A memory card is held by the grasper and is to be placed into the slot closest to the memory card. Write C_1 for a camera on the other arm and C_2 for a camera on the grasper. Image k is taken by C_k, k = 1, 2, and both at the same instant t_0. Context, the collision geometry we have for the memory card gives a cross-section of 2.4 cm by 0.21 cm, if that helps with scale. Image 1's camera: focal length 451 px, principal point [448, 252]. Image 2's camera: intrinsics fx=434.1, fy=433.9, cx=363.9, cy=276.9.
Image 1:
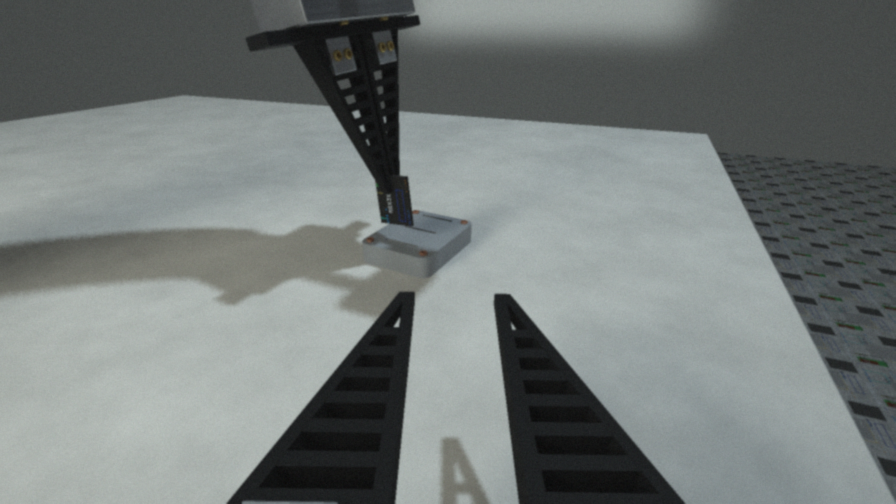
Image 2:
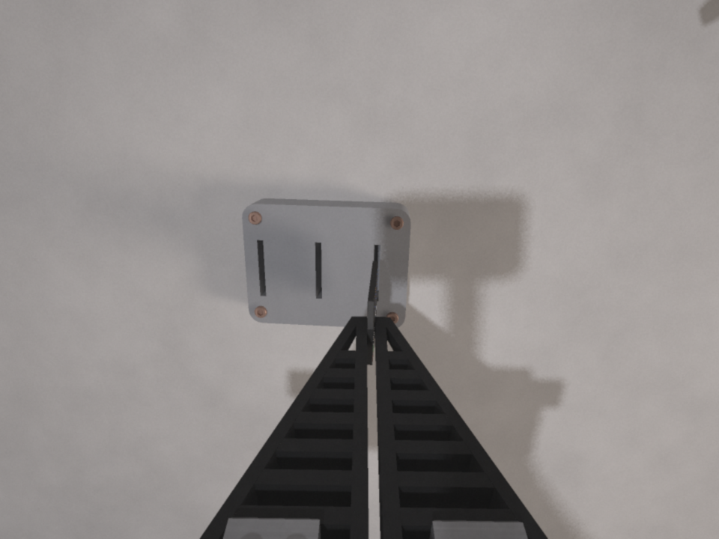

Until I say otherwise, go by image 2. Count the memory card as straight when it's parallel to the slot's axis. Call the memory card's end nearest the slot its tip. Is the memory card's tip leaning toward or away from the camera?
It's leaning toward the camera.
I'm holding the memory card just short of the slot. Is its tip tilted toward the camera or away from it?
Toward the camera.
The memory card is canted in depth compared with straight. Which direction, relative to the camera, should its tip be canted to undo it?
Away from the camera
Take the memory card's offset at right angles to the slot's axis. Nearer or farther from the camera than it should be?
farther
